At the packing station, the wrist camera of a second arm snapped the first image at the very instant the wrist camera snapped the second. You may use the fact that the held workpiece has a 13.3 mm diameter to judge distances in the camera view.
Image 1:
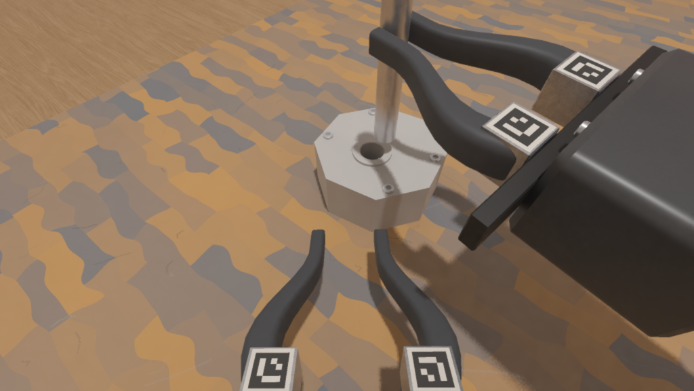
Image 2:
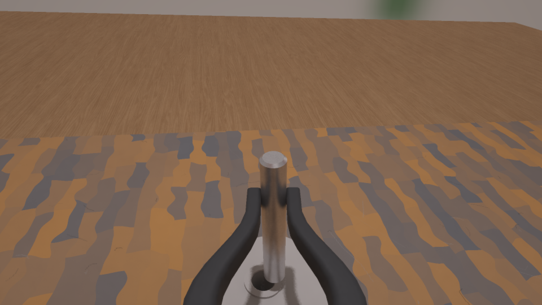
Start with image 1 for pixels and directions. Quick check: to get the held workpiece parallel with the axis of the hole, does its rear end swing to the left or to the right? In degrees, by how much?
1° right
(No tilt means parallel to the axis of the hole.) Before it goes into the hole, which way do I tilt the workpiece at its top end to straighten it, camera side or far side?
Far side
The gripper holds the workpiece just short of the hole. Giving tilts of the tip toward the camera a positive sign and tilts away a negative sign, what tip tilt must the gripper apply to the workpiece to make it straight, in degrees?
+4°
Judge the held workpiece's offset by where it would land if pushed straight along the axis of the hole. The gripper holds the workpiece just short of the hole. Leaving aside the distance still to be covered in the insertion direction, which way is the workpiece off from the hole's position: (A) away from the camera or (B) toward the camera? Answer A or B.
A
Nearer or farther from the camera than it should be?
farther
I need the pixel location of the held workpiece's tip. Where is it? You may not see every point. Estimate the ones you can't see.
(384,136)
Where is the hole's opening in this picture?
(372,150)
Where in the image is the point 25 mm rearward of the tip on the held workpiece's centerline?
(387,104)
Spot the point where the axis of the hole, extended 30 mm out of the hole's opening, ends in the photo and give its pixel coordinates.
(375,111)
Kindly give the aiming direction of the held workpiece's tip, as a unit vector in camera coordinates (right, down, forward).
[0.03, 0.56, 0.83]
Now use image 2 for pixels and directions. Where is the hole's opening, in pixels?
(263,280)
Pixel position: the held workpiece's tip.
(274,275)
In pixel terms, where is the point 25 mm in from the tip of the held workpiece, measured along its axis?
(274,249)
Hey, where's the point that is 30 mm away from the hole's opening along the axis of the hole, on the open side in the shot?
(265,248)
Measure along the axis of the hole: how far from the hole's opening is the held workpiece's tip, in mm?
10 mm
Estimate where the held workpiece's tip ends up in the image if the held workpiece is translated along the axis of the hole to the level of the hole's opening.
(273,284)
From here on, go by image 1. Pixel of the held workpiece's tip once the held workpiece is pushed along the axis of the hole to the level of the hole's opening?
(383,148)
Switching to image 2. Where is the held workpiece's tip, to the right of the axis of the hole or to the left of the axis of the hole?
Right
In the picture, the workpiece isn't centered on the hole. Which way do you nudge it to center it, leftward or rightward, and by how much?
Leftward, 7 mm
